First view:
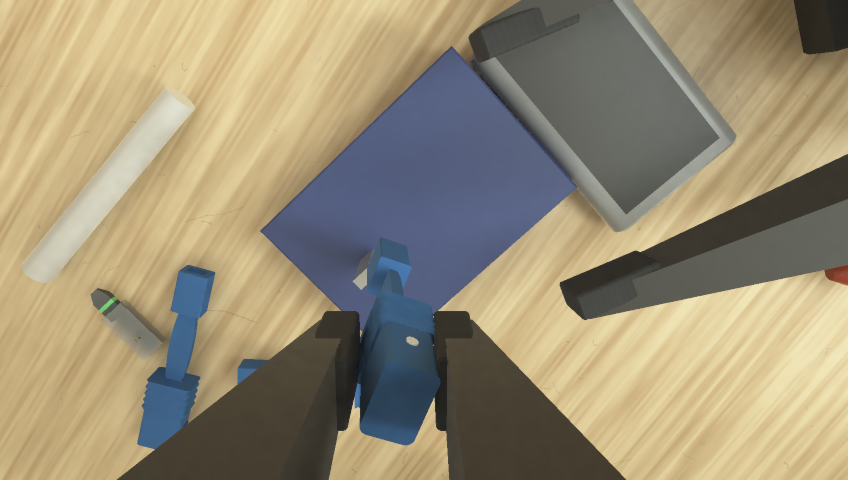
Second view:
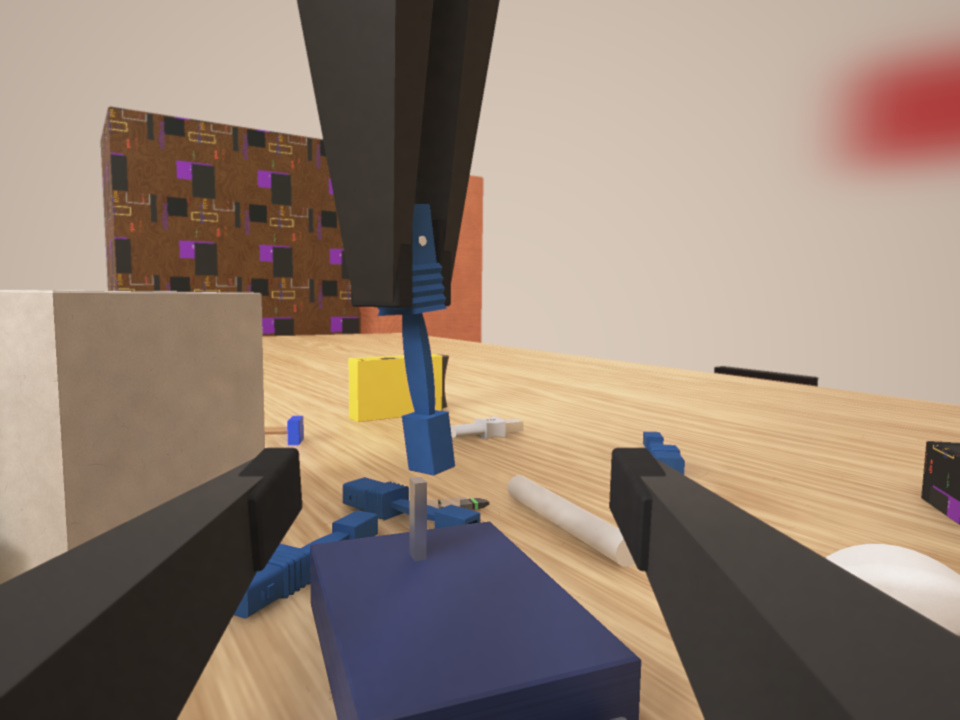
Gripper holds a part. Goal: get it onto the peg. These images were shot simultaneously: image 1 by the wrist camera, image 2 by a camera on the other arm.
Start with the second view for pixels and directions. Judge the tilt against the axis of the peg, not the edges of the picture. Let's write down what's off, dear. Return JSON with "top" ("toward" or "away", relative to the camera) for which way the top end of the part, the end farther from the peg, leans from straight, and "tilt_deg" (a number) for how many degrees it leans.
{"top": "toward", "tilt_deg": 2}
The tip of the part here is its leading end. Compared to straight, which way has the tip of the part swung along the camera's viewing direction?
Away from the camera
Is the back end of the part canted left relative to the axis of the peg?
yes
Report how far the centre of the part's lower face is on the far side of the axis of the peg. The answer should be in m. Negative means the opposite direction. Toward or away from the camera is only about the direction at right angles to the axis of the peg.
-0.010
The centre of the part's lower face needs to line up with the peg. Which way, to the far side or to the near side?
far side
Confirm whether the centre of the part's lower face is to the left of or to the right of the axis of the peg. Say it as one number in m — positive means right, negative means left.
0.004
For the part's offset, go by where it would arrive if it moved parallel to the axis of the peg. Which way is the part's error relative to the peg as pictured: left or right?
Right
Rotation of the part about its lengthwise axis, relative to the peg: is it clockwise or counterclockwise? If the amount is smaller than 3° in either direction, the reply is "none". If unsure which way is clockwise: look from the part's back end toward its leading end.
counterclockwise
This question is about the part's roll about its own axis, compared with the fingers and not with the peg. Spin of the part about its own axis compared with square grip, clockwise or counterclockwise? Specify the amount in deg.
clockwise, 22°
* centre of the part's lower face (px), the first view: [387, 258]
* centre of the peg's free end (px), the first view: [363, 279]
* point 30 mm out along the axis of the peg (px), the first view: [352, 315]
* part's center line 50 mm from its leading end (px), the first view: [394, 347]
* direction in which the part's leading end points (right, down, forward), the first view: [-0.08, -0.30, 0.95]
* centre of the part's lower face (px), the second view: [432, 468]
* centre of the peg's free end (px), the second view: [418, 480]
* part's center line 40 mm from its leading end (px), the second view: [413, 322]
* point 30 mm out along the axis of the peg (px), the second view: [418, 376]
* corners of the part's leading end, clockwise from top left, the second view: [407, 470], [430, 461], [456, 466], [433, 476]
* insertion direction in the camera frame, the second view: [-0.01, 0.99, 0.11]
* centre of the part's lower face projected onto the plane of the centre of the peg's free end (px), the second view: [431, 490]
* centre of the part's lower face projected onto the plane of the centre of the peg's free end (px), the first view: [388, 252]
